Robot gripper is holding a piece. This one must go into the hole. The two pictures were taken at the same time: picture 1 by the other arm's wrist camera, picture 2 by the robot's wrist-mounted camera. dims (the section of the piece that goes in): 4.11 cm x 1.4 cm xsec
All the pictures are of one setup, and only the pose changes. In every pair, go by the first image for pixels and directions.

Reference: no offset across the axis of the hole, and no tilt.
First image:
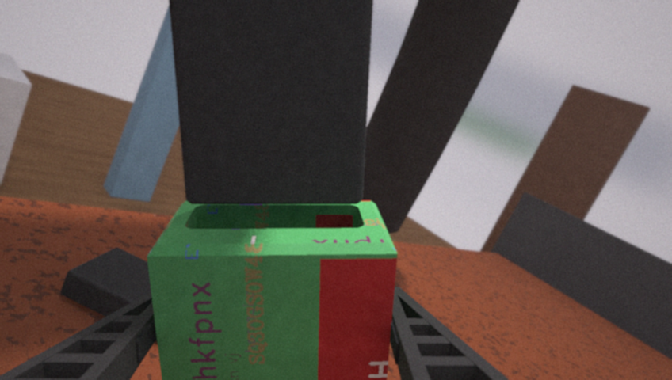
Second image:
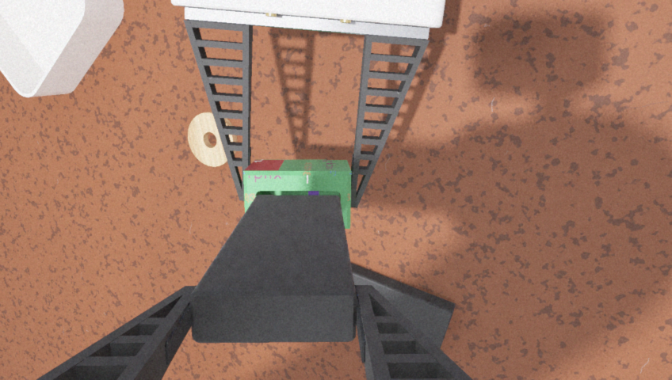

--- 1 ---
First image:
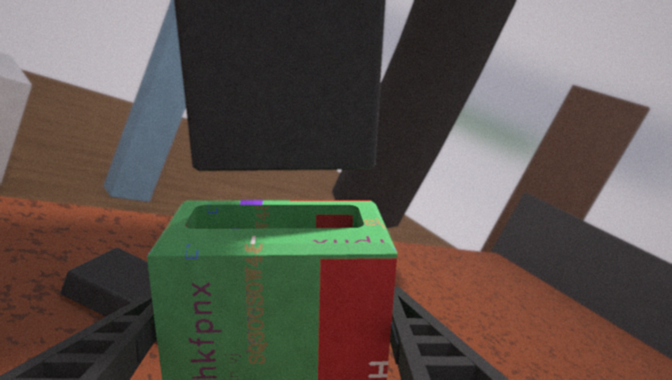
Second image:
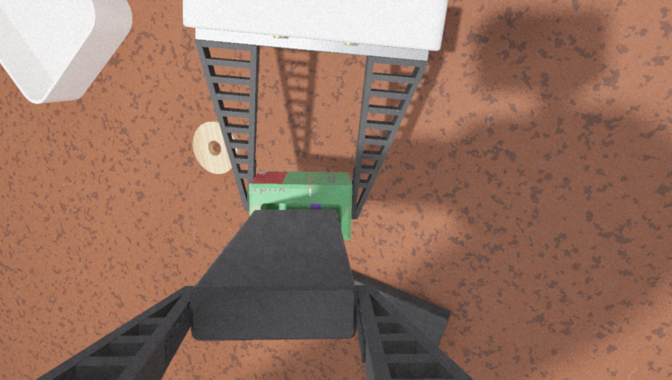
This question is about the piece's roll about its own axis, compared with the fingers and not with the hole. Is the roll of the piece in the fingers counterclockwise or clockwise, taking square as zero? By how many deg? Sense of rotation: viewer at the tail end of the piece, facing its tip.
0.0°

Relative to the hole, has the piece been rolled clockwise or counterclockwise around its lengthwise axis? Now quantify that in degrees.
Counterclockwise, 0.8°

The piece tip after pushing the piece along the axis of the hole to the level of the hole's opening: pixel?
(286, 217)

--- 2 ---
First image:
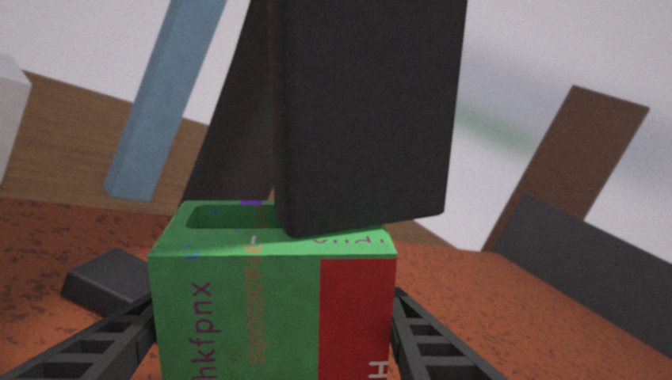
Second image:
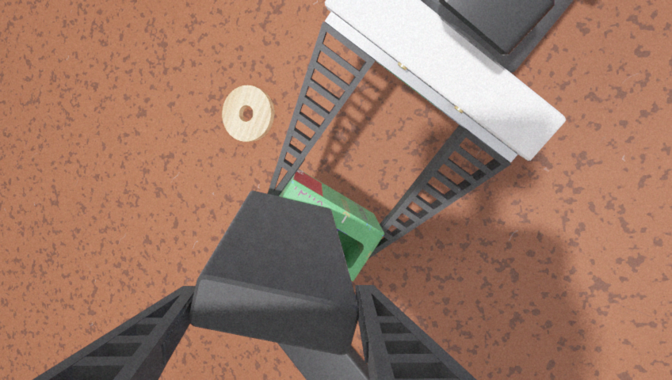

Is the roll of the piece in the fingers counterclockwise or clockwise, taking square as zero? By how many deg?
Clockwise, 13.9°

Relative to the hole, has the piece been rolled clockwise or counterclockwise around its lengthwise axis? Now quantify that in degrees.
Counterclockwise, 17.4°

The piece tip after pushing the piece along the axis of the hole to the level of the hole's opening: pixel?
(360, 219)

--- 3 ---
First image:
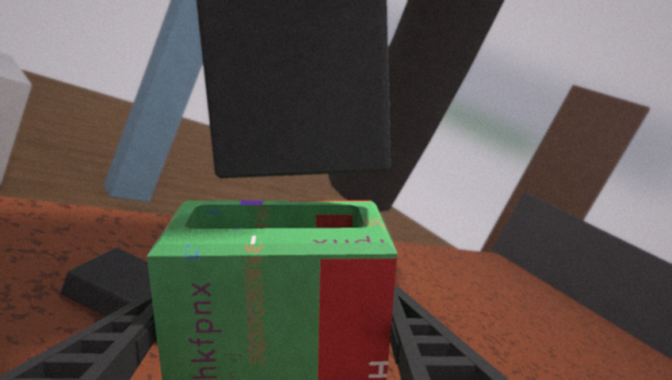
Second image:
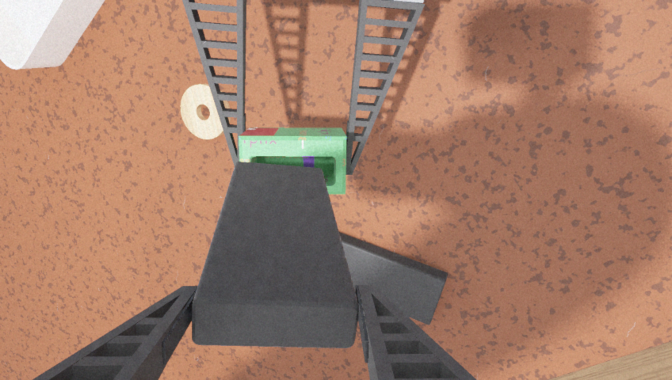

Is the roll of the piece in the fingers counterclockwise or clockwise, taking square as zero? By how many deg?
Clockwise, 6.2°

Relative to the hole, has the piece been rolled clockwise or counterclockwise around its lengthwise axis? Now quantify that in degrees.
Clockwise, 5.8°

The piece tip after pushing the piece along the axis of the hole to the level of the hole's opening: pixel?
(304, 214)

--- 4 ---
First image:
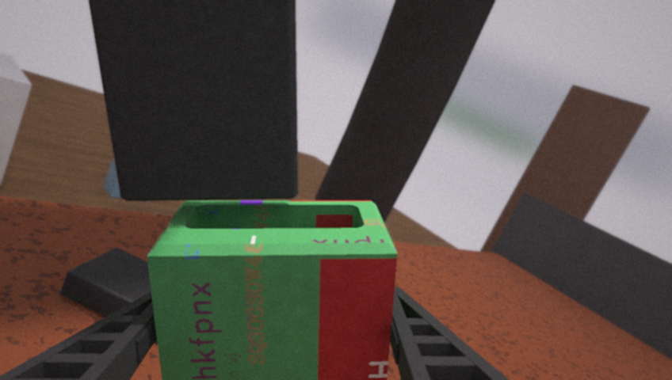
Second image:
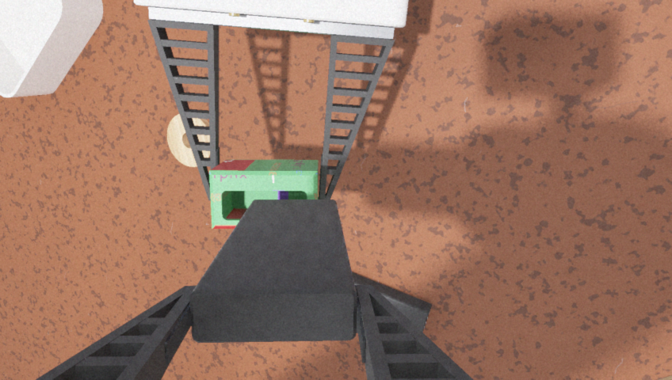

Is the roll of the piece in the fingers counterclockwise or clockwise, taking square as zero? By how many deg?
0.0°

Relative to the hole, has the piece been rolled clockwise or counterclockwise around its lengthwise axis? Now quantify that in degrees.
0.0°

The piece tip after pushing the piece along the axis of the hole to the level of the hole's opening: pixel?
(216, 212)

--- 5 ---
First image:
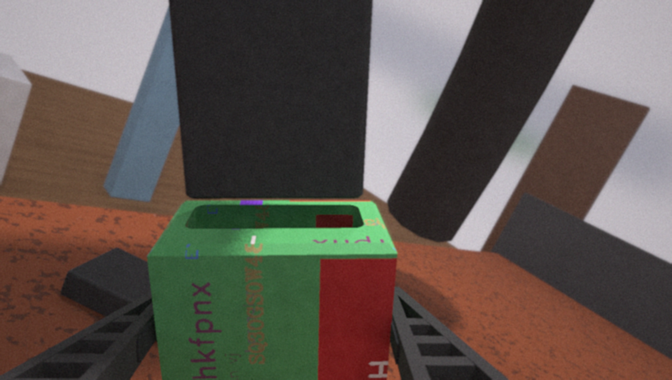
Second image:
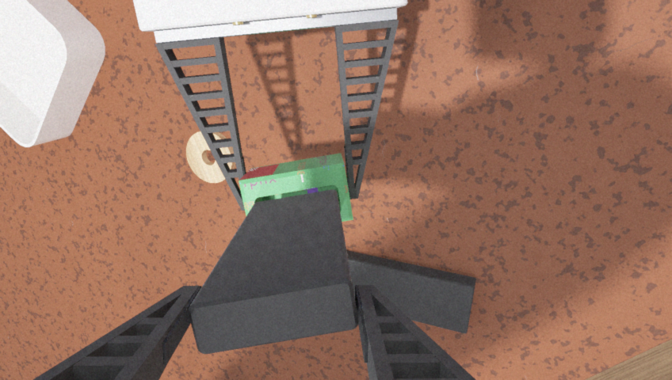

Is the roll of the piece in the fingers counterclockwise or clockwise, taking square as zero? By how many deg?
Counterclockwise, 9.9°

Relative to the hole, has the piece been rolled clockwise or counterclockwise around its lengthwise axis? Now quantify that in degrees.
0.0°

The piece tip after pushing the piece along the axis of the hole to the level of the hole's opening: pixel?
(277, 215)
